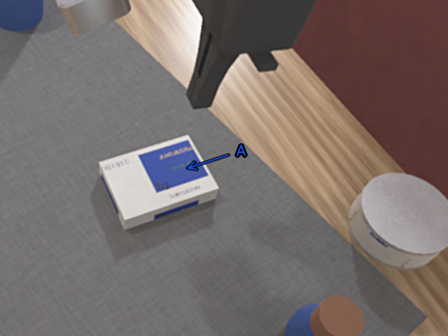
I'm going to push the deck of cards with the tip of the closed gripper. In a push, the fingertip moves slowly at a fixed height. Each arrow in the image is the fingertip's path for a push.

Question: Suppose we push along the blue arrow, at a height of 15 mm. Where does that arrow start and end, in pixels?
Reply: From [228, 154] to [188, 168]

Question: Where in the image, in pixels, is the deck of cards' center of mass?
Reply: [157, 180]

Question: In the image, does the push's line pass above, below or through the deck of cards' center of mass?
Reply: Through it

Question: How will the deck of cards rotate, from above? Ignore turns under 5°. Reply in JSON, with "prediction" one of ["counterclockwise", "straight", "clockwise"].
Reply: {"prediction": "straight"}
